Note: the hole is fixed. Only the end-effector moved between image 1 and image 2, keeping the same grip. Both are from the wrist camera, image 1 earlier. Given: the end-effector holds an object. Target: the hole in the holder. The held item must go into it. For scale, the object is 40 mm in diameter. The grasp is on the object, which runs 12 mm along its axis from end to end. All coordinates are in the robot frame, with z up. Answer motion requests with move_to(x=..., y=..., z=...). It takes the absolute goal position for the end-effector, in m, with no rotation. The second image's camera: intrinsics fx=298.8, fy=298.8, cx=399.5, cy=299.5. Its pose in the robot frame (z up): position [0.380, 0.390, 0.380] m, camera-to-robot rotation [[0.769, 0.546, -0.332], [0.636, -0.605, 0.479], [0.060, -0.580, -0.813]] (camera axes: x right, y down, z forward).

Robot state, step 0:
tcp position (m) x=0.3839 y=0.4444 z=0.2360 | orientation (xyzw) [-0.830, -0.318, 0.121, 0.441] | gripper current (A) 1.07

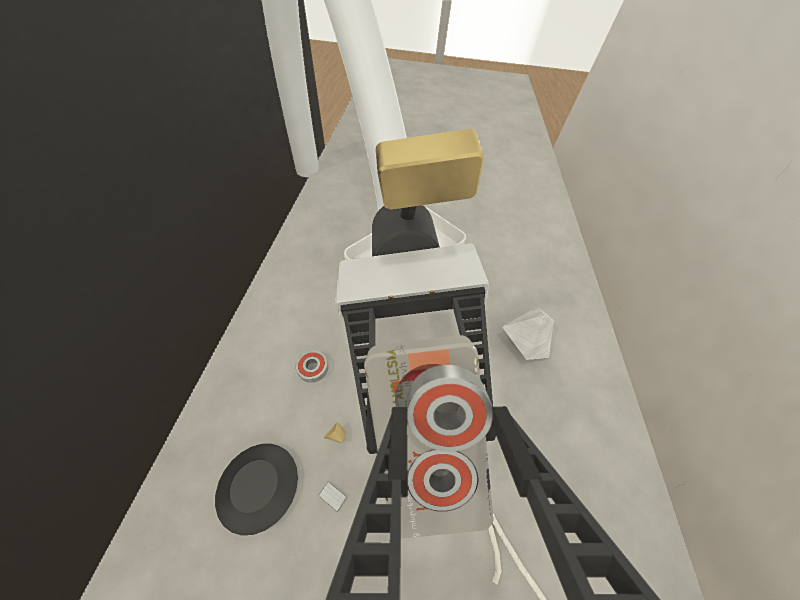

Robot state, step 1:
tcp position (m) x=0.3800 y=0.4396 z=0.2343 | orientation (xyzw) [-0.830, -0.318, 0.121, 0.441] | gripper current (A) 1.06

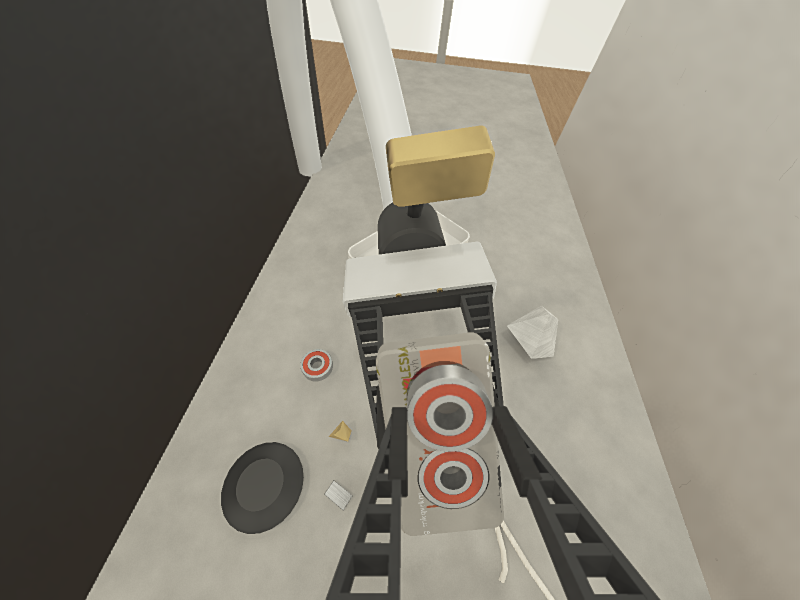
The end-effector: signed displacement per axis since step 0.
x=-0.0039 y=-0.0048 z=-0.0017

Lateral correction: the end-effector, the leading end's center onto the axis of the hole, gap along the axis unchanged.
move_to(x=0.3816, y=0.4379, z=0.2320)

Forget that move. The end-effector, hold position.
move_to(x=0.3800, y=0.4396, z=0.2343)
